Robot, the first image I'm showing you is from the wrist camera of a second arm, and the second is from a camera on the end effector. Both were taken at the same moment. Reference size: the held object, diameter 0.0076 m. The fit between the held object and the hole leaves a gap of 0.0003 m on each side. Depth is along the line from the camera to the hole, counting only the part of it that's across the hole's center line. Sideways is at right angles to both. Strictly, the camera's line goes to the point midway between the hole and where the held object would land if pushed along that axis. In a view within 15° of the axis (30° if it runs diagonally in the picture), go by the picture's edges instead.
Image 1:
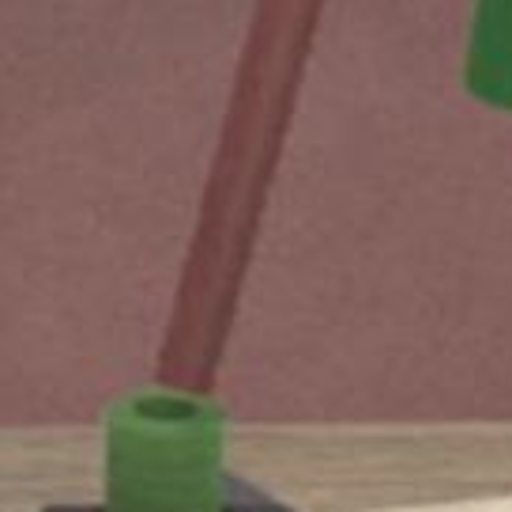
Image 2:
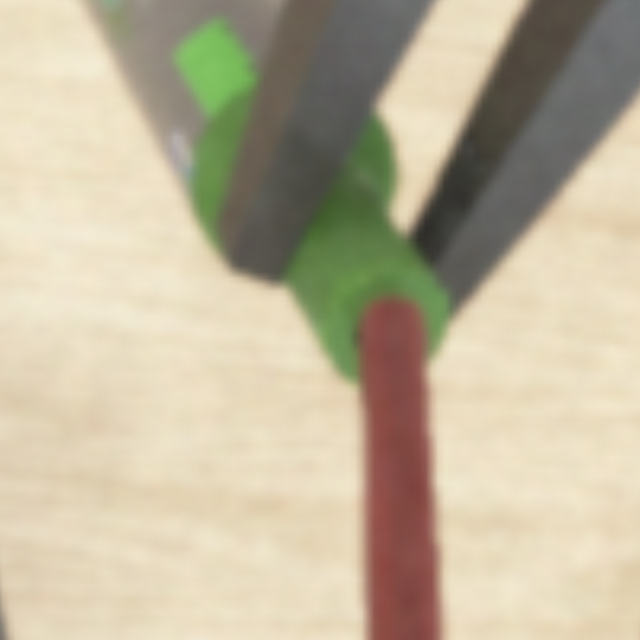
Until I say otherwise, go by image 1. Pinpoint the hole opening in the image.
[166, 408]
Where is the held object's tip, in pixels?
[182, 386]
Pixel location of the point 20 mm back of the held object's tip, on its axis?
[228, 222]
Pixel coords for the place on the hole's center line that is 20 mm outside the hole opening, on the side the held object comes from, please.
[170, 248]
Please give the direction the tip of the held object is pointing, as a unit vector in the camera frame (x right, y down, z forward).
[-0.25, 0.92, 0.29]
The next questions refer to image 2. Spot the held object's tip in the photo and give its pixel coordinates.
[392, 326]
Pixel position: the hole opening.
[388, 331]
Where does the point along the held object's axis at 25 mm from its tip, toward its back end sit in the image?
[397, 452]
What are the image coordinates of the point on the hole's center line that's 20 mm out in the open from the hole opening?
[443, 421]
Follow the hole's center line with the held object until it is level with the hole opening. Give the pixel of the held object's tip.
[382, 310]
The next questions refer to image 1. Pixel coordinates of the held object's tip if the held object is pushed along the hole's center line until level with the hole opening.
[181, 415]
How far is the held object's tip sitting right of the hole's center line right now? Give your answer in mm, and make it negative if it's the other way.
2
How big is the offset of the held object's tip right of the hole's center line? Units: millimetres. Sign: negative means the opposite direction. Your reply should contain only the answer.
2
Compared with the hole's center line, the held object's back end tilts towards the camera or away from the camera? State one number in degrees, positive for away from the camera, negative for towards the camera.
9
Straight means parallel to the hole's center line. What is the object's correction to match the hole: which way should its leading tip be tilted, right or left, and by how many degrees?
Right, 14 degrees
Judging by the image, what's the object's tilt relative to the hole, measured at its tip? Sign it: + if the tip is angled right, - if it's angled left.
-14°
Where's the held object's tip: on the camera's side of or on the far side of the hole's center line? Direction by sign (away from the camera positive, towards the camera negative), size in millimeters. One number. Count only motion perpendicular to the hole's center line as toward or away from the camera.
-2
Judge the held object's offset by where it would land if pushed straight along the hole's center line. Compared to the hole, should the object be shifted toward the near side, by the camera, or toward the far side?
Toward the far side, 2 mm.
